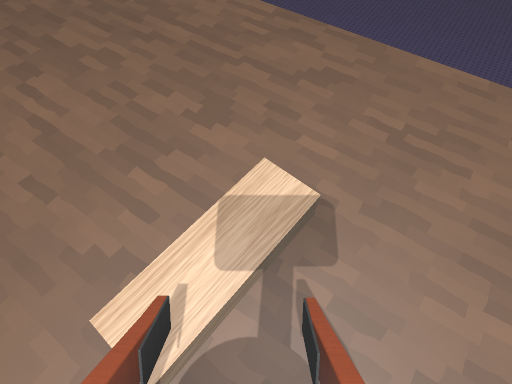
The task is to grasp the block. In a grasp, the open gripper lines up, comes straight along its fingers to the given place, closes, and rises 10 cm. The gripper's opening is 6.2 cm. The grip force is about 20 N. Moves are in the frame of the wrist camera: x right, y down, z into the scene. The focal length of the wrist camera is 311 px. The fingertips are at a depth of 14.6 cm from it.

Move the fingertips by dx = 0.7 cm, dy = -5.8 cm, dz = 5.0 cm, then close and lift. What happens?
The fingers miss it, and close on air.

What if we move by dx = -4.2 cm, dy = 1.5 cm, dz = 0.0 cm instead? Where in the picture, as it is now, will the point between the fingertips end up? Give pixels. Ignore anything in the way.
[146, 344]

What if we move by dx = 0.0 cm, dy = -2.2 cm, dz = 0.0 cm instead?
[236, 265]

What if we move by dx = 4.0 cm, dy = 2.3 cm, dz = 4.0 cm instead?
[307, 325]

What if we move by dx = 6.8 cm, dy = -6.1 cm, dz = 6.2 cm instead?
[343, 184]

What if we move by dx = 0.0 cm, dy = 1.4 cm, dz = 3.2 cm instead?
[239, 316]

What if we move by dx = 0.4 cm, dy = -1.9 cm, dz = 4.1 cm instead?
[246, 254]

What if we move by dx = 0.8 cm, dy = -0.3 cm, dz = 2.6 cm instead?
[253, 288]

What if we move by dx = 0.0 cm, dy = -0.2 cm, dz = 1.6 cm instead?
[238, 298]
